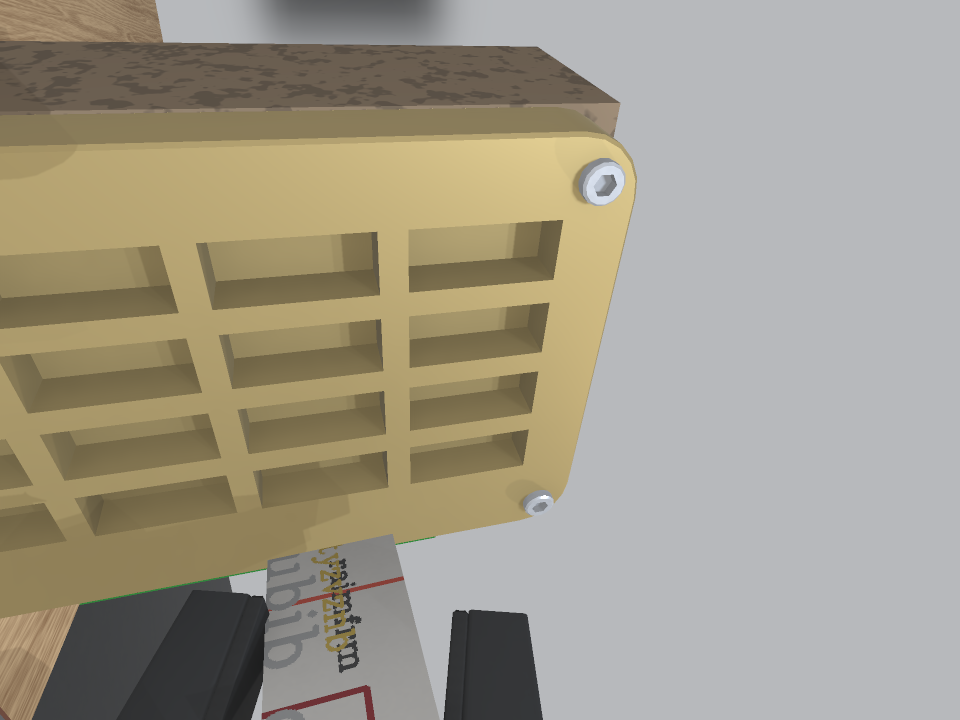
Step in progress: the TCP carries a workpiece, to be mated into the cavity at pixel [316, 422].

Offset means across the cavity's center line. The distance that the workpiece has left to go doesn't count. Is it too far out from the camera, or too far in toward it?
Too far out from the camera, 14.5 mm.
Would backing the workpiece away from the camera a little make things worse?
Yes
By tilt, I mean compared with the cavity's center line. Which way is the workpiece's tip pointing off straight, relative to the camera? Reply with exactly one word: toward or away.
away
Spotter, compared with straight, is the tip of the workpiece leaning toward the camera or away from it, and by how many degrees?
Away from the camera, 16°
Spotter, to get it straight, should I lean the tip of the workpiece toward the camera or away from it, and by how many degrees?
Toward the camera, 16°
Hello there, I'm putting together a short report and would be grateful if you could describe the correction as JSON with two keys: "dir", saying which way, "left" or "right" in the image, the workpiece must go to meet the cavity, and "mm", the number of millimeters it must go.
{"dir": "left", "mm": 0.7}
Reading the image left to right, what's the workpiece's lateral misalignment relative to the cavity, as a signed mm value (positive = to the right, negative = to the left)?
+0.7 mm
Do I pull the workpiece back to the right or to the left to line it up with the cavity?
left
